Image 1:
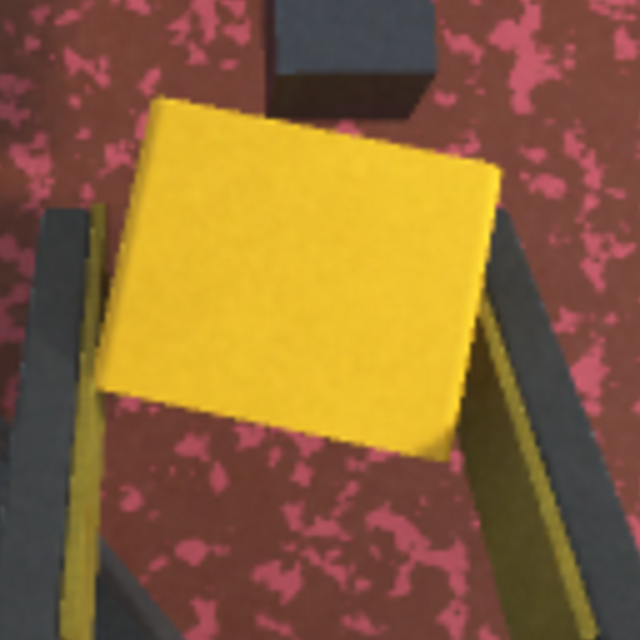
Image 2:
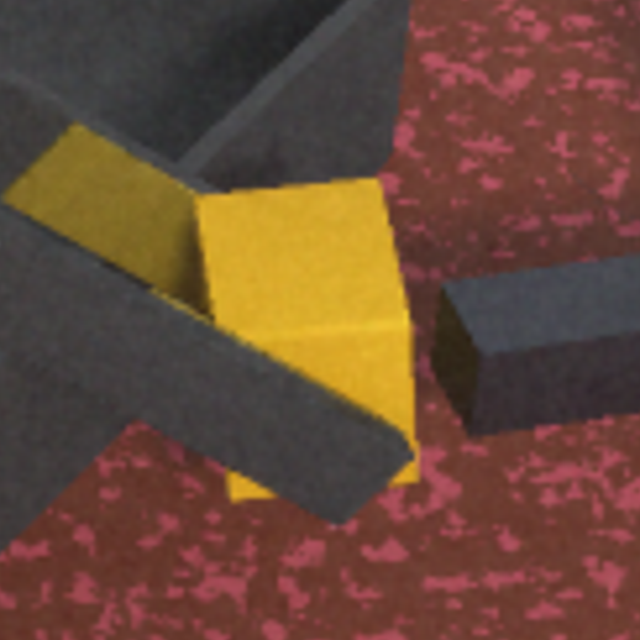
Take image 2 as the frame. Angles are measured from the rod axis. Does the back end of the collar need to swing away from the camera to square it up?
No
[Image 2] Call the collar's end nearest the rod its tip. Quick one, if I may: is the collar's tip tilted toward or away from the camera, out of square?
Toward
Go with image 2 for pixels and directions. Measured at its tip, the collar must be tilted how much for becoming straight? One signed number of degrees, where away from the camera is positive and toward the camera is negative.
+14°
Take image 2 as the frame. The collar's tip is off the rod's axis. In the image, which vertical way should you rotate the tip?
Up
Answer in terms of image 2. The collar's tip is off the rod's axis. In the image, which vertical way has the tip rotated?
Down
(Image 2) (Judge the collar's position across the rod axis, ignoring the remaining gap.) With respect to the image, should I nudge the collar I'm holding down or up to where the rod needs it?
down
